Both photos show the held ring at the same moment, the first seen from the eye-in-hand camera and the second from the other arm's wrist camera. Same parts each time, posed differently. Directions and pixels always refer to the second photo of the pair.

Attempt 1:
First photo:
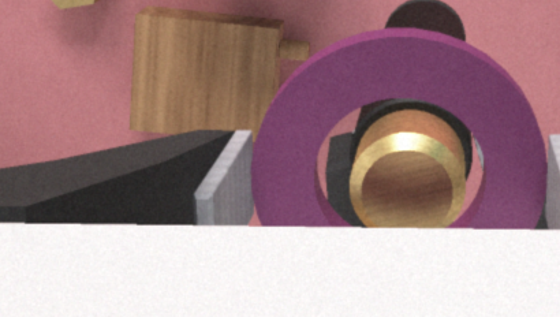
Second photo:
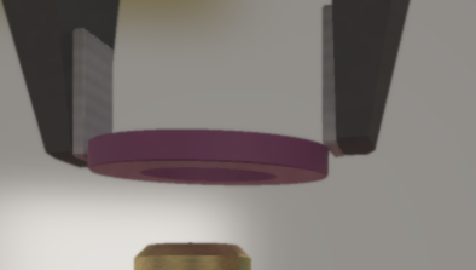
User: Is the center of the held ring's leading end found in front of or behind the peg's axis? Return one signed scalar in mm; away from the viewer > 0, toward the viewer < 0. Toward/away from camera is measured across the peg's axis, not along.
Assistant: 9.3
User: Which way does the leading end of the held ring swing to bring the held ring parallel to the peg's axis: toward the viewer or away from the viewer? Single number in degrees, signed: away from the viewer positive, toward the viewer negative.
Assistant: -3
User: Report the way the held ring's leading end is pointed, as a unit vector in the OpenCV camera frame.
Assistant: [-0.03, 1.00, 0.04]

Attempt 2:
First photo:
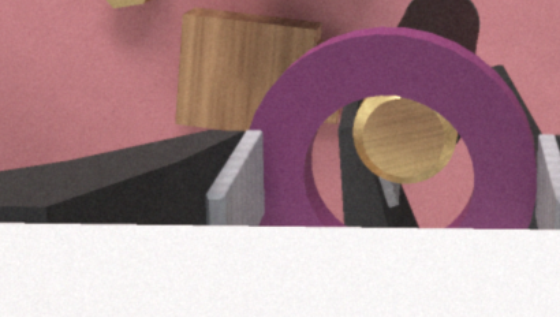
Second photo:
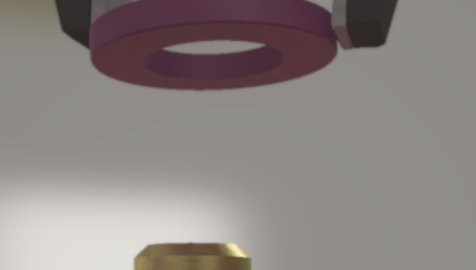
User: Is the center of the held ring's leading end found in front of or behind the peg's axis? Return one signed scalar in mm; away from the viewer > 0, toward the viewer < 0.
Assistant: 5.3
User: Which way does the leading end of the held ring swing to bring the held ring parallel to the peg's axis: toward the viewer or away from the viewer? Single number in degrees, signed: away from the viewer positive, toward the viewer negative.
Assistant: -1
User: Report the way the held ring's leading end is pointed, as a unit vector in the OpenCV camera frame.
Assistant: [0.04, 1.00, 0.01]

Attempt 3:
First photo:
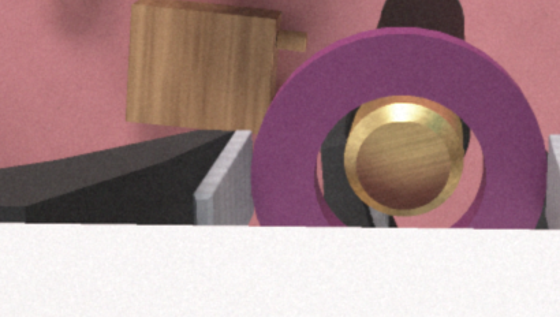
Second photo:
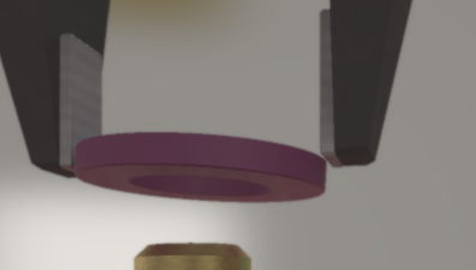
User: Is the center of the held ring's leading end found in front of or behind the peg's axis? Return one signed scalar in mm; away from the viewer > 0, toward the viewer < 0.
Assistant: 3.6
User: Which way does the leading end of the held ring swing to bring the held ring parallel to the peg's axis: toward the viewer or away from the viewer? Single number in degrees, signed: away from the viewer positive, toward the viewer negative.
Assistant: 0
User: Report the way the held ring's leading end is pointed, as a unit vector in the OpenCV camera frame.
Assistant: [-0.06, 1.00, -0.01]

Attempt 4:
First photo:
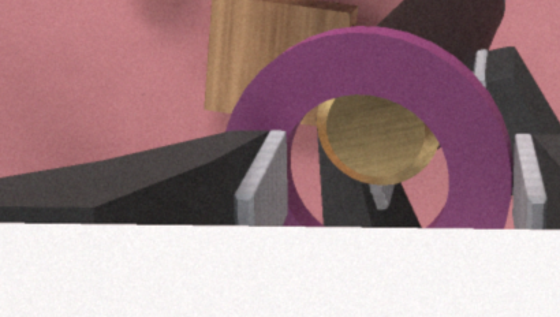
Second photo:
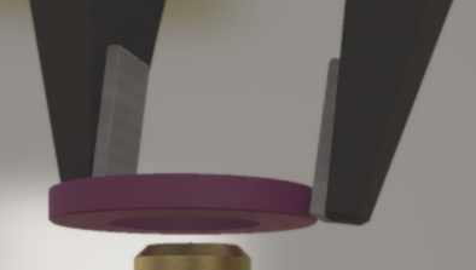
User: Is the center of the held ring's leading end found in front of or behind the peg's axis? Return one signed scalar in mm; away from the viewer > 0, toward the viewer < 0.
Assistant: -4.2
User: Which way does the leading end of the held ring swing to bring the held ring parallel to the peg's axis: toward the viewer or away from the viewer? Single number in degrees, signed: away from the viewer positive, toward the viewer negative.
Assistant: 0
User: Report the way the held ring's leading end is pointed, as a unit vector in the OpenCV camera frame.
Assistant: [0.00, 1.00, -0.02]
